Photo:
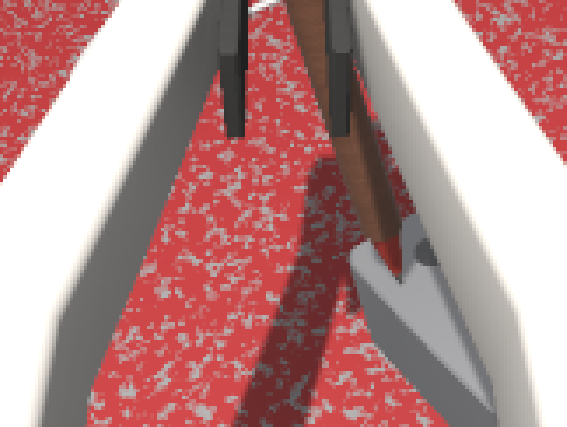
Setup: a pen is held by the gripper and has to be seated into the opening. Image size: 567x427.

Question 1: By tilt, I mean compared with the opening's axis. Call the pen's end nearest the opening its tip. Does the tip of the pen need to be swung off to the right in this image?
No.
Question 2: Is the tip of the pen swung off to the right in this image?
Yes.
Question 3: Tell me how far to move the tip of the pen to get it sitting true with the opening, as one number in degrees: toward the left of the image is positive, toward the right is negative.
3°
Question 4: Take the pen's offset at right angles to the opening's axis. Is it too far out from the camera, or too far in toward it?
Too far in toward the camera, 6.5 mm.
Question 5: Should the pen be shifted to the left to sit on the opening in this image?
No
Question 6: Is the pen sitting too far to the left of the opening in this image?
Yes
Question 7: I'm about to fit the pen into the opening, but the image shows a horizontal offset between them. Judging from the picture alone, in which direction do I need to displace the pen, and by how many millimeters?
Right, 7.4 mm.
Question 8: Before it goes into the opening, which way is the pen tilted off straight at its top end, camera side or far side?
Far side
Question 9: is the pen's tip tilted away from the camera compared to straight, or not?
no
